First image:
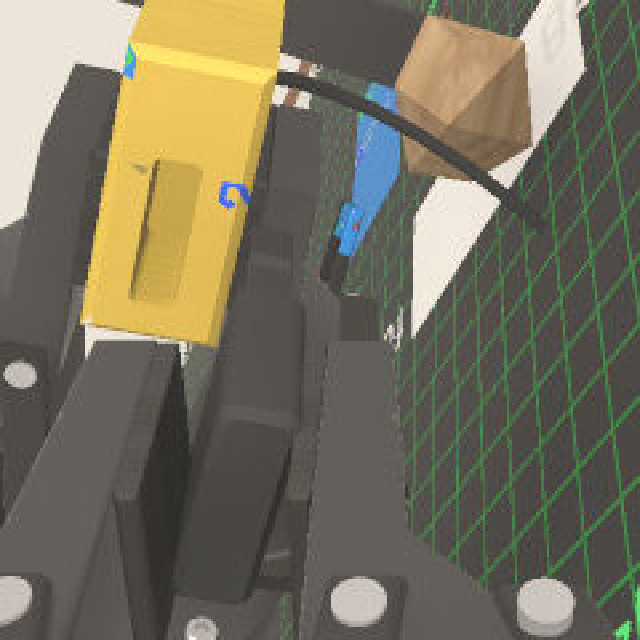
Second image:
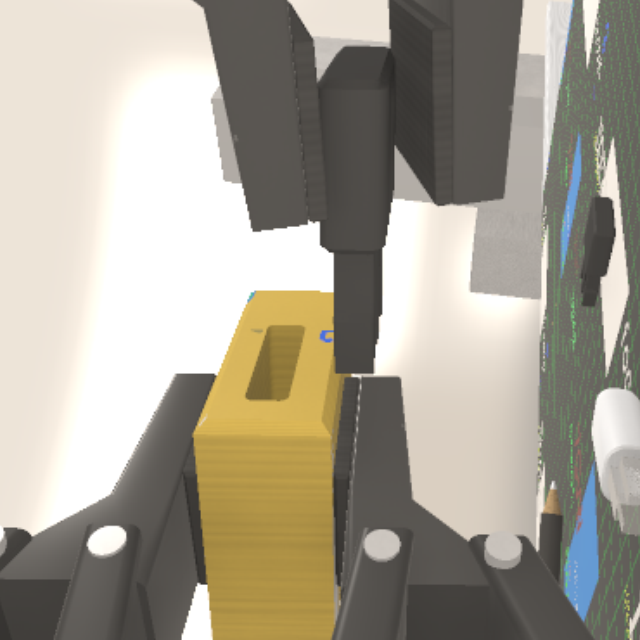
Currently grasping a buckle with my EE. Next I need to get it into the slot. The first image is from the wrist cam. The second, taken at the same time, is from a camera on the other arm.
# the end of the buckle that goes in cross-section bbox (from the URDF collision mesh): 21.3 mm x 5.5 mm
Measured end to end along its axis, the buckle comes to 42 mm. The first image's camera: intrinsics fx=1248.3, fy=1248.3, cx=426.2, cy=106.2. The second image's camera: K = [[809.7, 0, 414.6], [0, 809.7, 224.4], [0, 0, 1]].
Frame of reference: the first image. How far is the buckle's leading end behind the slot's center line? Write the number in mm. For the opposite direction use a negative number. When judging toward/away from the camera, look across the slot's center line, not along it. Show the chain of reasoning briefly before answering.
The first image: tip at (256, 290), slot at (164, 235)
The second image: tip at (360, 339), slot at (277, 359)
Let g be the gap along the axis, d the offset away from the first image's camera, and s the offset to the right in the first image
s ≈ 12.9 mm
In the first image it looks 4.6 mm out along the axis: 0.51 g + 0.86 d - 0.06 s = 4.6
In the second image it looks 2.1 mm out along the axis: 0.86 g - 0.51 d - 0.07 s = 2.1
Solving: g = 5.3 mm, d = 3.1 mm
Answer: 3.1

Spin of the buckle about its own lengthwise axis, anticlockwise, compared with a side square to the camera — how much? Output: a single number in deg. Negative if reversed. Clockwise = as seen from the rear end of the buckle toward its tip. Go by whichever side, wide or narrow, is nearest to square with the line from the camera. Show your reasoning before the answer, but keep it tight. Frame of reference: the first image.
Across its tip, its midline runs from (235, 286) to (277, 295)
Square to the camera, that would run from (235, 289) to (277, 292)
So it's rolled about 8° clockwise
Answer: -8

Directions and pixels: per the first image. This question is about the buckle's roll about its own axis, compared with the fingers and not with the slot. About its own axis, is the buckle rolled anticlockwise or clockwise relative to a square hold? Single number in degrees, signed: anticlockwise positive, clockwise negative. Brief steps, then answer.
Across its tip, its midline runs from (235, 286) to (277, 295)
Square in the fingers, that would run from (235, 291) to (277, 290)
So it's rolled about 16° clockwise
Answer: -16

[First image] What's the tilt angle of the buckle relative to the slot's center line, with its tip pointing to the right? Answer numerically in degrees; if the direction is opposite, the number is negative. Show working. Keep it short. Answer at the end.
Tip at (256, 290)
30 mm back along its center line: (241, 439)
If it were straight, that would be at (241, 439)
The difference has a component of 0.0 px to the right
At about 9.27 px/mm, that's 0.0 / 9.27 = 0.0 mm
Its rear end leans asin(0.0 / 30) = 0° that way
Answer: 0

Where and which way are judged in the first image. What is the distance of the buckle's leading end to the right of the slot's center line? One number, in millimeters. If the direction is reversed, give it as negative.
12.9

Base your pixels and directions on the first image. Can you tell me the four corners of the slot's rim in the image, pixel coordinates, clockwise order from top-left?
(154, 156), (203, 166), (174, 308), (127, 300)

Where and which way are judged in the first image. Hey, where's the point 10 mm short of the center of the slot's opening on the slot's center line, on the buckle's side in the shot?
(155, 275)

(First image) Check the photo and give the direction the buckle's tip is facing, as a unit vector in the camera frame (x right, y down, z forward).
[-0.07, -0.40, 0.91]

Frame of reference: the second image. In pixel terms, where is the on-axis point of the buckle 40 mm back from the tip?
(359, 73)

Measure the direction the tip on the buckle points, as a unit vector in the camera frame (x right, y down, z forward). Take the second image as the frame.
[-0.02, 0.93, 0.37]

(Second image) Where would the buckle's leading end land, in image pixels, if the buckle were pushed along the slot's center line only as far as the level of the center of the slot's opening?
(360, 370)

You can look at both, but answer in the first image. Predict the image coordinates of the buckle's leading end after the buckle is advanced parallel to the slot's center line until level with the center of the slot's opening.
(258, 269)

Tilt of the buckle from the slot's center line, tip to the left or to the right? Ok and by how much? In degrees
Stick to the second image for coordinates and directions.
0°

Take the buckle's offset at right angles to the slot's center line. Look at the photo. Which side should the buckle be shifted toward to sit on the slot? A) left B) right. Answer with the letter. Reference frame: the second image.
A

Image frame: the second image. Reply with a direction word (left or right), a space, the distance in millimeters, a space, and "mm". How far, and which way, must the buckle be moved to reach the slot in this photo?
left 12.6 mm
